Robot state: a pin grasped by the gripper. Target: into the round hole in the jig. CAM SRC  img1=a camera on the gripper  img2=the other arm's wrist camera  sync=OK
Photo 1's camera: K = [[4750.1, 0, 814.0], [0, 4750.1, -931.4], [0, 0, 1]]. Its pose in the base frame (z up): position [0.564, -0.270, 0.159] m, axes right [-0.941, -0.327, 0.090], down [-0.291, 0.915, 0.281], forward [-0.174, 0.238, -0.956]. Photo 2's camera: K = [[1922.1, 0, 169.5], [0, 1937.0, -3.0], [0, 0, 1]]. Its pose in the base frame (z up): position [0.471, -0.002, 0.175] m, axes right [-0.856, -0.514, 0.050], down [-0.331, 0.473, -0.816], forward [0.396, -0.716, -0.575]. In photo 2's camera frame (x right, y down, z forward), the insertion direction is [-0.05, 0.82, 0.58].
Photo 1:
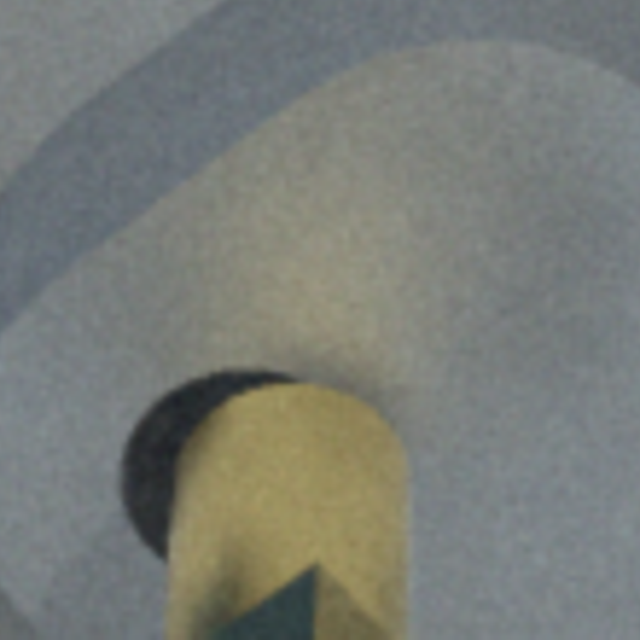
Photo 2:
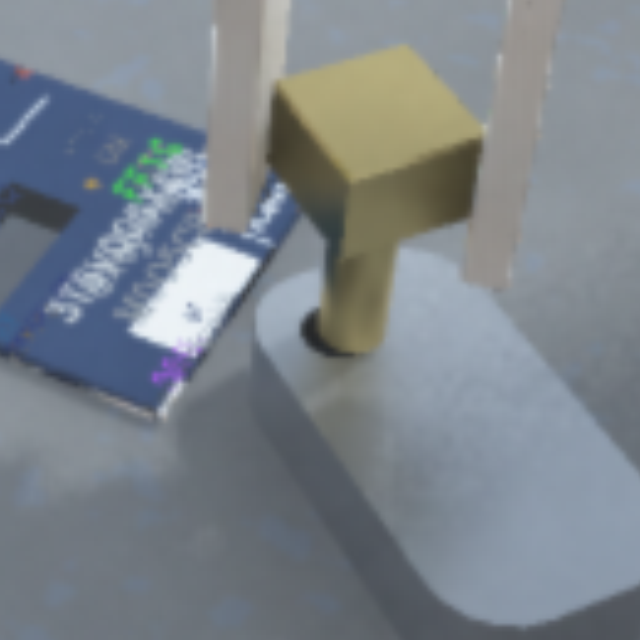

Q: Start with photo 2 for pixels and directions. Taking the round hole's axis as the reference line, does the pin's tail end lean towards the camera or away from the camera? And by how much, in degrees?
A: towards, 1.3°
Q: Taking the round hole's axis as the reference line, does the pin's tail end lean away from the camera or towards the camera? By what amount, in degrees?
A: towards, 1.3°
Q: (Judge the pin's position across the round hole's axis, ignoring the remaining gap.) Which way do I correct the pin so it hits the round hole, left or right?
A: left
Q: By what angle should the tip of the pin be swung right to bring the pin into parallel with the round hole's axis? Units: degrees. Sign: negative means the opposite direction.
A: -0.6
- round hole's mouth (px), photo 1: (242, 477)
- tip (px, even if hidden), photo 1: (292, 473)
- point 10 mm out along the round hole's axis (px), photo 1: (235, 633)
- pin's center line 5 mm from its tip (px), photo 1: (289, 552)
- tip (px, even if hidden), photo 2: (351, 331)
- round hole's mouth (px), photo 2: (336, 331)
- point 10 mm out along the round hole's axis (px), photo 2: (344, 274)
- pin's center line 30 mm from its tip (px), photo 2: (374, 154)
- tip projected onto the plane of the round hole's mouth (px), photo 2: (351, 333)
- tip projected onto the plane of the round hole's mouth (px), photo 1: (292, 470)
